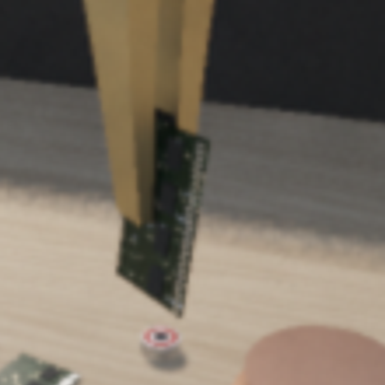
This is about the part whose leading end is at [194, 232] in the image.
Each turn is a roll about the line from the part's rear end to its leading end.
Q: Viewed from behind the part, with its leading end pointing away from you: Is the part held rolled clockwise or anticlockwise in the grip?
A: Anticlockwise
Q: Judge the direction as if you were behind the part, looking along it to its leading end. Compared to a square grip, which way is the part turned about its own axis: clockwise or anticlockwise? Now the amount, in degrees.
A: 11° anticlockwise
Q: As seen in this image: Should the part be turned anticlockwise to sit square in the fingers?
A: Yes
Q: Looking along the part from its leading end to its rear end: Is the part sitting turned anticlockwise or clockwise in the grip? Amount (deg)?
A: 11° clockwise
